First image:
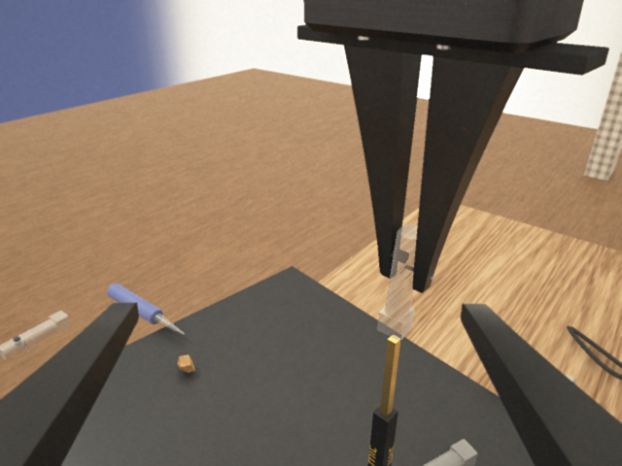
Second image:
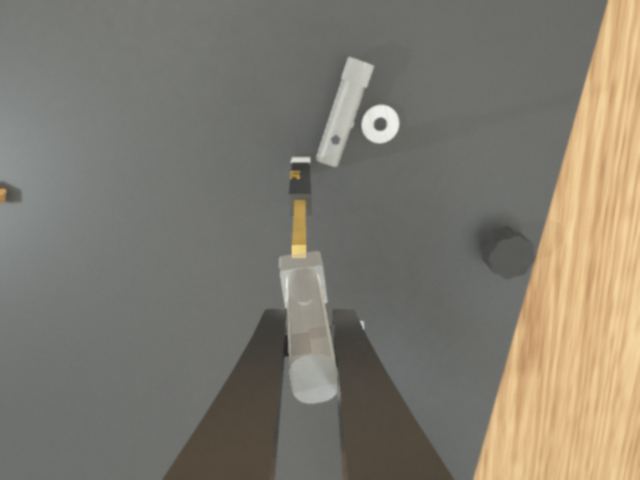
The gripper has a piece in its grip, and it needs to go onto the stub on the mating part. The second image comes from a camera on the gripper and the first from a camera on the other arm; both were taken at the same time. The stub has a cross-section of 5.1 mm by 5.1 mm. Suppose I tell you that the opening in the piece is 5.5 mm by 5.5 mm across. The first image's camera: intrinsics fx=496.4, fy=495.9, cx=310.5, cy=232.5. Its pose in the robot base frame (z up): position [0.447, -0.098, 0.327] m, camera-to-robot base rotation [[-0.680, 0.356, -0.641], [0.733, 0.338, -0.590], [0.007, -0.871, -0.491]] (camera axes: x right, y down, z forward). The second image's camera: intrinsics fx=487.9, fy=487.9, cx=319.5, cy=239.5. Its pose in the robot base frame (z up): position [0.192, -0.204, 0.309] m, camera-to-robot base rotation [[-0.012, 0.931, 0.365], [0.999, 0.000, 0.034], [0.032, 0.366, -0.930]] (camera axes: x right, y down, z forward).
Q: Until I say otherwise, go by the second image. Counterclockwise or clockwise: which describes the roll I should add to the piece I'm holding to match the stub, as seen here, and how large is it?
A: Clockwise, 7°.
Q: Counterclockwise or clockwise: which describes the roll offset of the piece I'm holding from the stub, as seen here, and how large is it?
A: Counterclockwise, 7°.
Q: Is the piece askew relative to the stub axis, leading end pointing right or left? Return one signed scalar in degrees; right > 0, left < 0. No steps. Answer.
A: -3
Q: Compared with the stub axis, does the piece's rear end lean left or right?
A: Right
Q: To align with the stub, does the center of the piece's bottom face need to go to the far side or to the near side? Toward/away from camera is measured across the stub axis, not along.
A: Near side
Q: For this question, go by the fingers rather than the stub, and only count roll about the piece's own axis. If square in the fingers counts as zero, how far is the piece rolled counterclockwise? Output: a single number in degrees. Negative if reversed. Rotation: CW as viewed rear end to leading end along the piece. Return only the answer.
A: 7
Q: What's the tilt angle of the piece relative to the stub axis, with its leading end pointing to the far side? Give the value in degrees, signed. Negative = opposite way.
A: 0
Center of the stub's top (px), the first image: [394, 339]
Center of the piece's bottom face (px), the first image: [394, 328]
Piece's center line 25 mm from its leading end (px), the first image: [400, 291]
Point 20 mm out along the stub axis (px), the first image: [397, 310]
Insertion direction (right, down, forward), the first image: [-0.01, 0.87, 0.49]
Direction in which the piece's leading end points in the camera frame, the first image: [-0.05, 0.85, 0.52]
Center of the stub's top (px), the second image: [299, 251]
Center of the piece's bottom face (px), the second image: [302, 271]
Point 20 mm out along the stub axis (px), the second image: [298, 275]
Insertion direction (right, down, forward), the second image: [-0.03, -0.37, 0.93]
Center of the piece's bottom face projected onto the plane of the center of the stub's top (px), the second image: [302, 260]
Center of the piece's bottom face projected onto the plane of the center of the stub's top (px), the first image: [392, 343]
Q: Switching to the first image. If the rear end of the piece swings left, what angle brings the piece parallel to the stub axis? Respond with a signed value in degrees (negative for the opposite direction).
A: 3
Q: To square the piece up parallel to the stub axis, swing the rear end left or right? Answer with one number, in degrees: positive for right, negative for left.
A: -3
